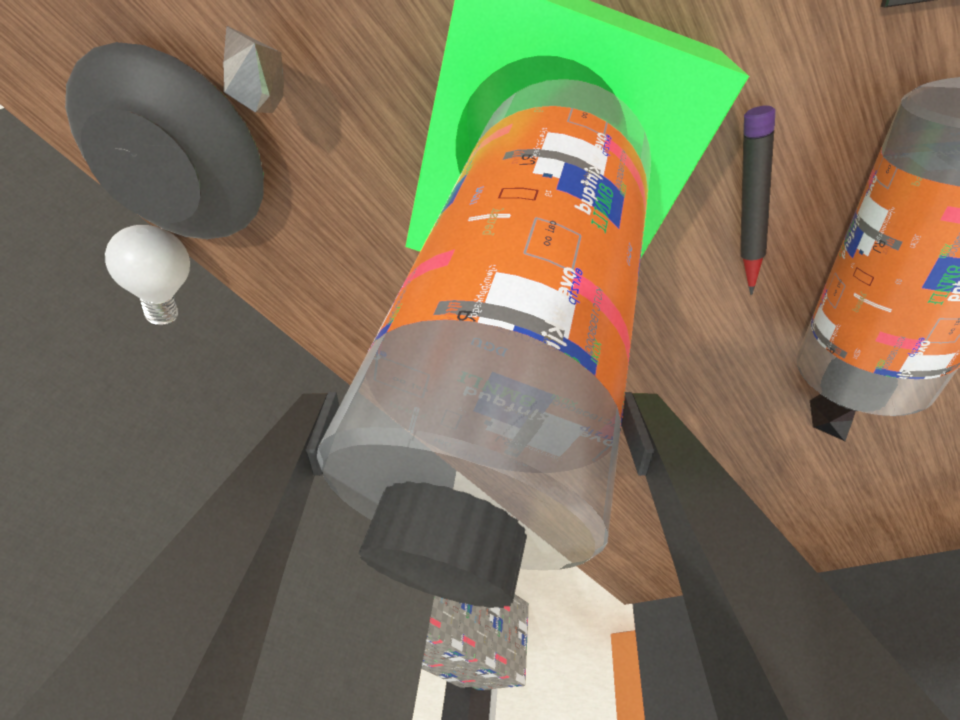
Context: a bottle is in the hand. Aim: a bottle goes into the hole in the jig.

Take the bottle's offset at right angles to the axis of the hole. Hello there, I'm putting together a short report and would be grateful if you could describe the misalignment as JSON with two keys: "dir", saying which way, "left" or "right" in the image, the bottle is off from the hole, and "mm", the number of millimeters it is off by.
{"dir": "right", "mm": 8.2}
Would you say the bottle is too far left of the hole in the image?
No
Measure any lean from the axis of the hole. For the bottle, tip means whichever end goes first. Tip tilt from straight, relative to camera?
9° toward the camera.
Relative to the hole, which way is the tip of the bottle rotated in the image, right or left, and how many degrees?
Right, 10 degrees
